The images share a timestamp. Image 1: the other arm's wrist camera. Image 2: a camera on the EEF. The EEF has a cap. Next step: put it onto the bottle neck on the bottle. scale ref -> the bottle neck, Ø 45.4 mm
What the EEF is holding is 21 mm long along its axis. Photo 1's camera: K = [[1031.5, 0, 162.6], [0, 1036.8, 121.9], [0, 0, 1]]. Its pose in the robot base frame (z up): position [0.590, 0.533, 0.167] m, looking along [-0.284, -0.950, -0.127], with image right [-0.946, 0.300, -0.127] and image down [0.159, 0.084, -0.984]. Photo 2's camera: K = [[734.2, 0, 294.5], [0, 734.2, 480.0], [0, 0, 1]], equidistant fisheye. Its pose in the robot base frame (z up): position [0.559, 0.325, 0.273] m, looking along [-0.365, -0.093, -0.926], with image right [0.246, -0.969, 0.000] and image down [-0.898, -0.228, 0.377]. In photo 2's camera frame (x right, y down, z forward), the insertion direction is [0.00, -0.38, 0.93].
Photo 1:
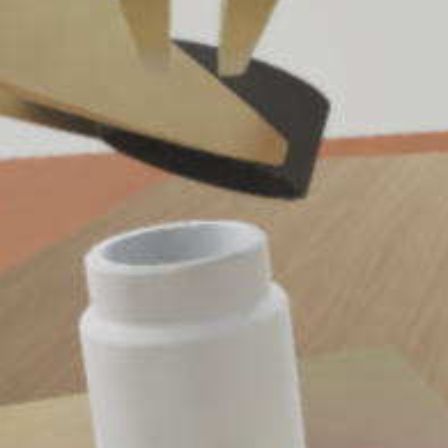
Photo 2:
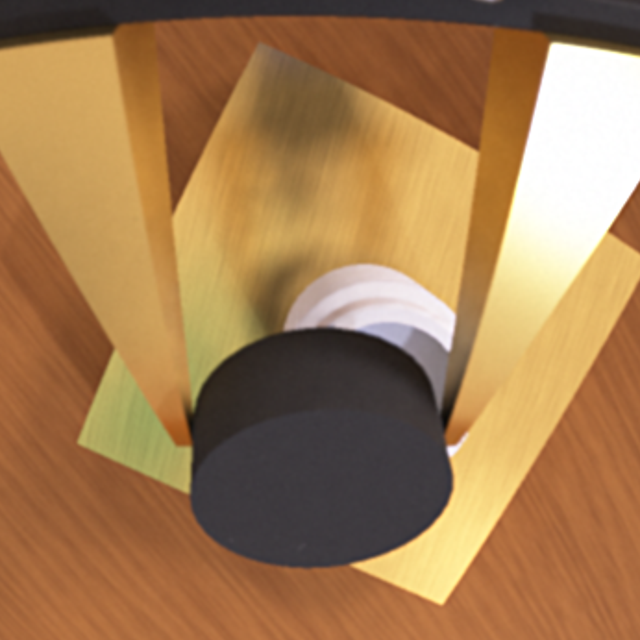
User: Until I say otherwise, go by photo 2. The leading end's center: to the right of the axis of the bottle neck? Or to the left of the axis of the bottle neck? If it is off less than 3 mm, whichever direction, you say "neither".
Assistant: left
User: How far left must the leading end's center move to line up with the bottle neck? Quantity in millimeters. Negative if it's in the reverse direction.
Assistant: -16.8
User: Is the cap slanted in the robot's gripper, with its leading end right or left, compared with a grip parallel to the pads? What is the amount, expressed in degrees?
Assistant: 3° left
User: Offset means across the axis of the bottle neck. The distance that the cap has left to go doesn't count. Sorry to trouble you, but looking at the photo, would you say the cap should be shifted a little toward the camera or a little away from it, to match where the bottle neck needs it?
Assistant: away
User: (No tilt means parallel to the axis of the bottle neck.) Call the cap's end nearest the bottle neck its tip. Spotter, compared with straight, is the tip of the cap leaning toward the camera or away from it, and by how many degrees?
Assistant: Toward the camera, 30°
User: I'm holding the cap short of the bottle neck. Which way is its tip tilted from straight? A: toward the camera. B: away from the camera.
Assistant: A
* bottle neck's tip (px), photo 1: (174, 243)
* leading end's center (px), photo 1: (199, 166)
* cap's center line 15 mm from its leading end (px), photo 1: (217, 105)
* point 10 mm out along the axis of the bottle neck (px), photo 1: (169, 204)
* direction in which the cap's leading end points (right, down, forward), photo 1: [-0.29, 0.94, -0.19]
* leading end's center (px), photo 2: (315, 418)
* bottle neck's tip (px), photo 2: (387, 398)
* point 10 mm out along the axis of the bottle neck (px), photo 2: (392, 410)
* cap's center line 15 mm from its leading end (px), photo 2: (320, 474)
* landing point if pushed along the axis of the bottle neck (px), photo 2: (313, 391)
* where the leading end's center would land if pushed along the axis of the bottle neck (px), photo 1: (210, 256)
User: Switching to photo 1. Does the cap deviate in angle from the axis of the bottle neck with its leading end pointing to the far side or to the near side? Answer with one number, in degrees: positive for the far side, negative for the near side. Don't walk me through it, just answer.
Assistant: -20
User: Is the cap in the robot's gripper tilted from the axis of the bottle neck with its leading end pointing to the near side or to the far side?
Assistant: near side
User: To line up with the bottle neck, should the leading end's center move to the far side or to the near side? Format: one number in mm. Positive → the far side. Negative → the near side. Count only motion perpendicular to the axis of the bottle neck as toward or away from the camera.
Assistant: 16.0
